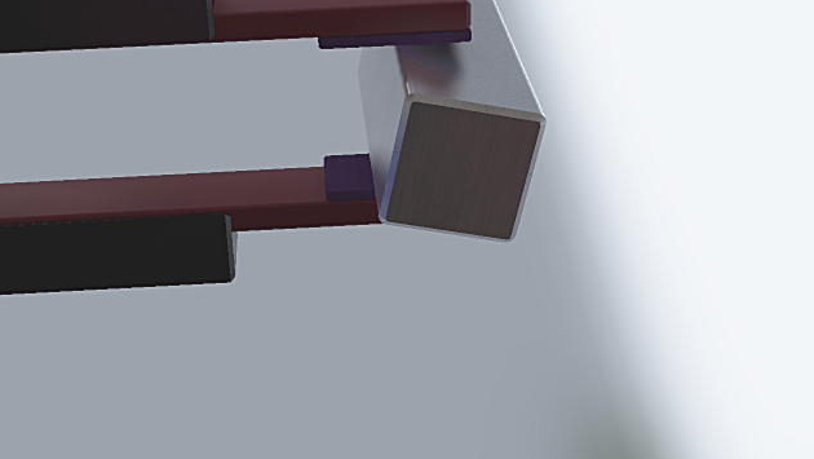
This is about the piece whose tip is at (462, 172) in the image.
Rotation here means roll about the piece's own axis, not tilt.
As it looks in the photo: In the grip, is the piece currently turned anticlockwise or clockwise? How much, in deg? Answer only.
clockwise, 13°
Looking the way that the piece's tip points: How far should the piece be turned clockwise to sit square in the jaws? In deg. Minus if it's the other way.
13
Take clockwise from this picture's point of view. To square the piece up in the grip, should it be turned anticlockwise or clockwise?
anticlockwise
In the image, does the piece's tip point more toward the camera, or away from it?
toward
